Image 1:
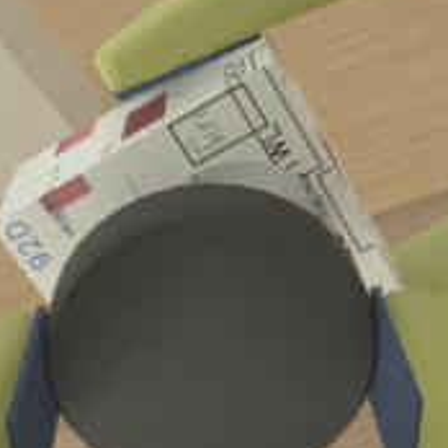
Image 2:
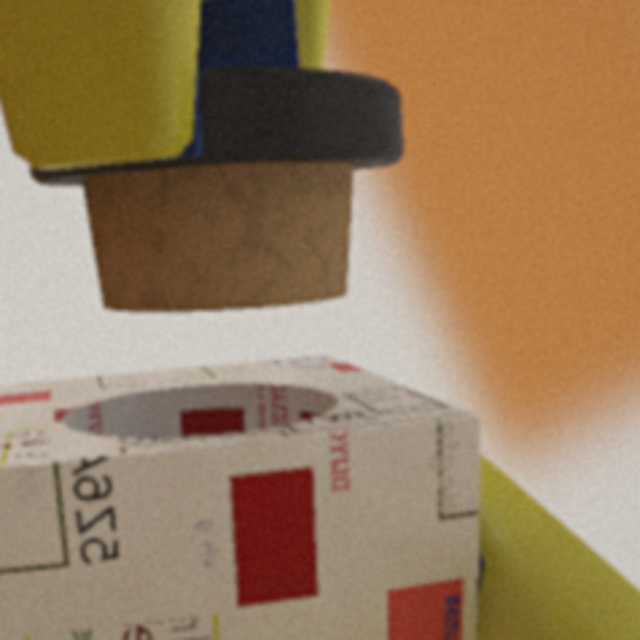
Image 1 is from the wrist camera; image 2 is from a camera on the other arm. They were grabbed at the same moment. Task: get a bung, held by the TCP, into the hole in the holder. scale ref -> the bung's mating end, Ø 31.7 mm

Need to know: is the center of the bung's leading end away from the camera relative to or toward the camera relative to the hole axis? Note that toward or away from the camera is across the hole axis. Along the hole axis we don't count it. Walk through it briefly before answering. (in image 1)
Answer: Image 1: leading end at (206, 277), hole at (244, 250)
Image 2: leading end at (225, 298), hole at (199, 407)
Let g be the gap along the axis, d the offset away from image 1's camera, and s the offset to the right in image 1
s ≈ -6.2 mm
In image 1 it looks 3.5 mm out along the axis: 0.46 g + 0.88 d + 0.04 s = 3.5
In image 2 it looks 12.8 mm out along the axis: 0.98 g + 0.06 d - 0.17 s = 12.8
Solving: g = 12.1 mm, d = -2.1 mm
Answer: toward
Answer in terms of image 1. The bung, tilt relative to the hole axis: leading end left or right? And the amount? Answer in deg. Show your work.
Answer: Leading end at (206, 277)
20 mm back along its center line: (210, 348)
If it were straight, that would be at (208, 351)
The difference has a component of 2.6 px right
At about 7.47 px/mm, that's 2.6 / 7.47 = 0.3 mm
Its tail end leans asin(0.3 / 20) = 1° that way, so its leading end points left
Answer: left, 1°
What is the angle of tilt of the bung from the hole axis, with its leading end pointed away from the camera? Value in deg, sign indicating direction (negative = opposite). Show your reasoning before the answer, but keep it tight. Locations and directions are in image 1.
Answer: If it were straight, the bung would be seen about 29° from end-on
It's seen about 28° from end-on
Its tail end leans 29 - 28 = 1° toward the camera, so its leading end points away from the camera
Answer: 1
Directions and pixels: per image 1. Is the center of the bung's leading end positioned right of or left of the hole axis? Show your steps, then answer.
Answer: Leading end at (206, 277), hole at (244, 250)
Gap along the axis ≈ 12.0 mm
Pushed straight in, it lands at (206, 242)
Its miss has a component of 37.2 px left
Scale that way ≈ 6.01 px/mm
Offset = 37.2 / 6.01 = 6.2 mm
Answer: left
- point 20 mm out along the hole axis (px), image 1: (250, 314)
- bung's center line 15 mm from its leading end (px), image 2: (217, 173)
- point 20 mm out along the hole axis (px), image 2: (187, 234)
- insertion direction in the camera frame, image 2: [0.07, 0.98, 0.19]
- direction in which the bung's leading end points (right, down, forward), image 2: [0.06, 0.98, 0.21]
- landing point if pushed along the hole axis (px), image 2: (231, 397)
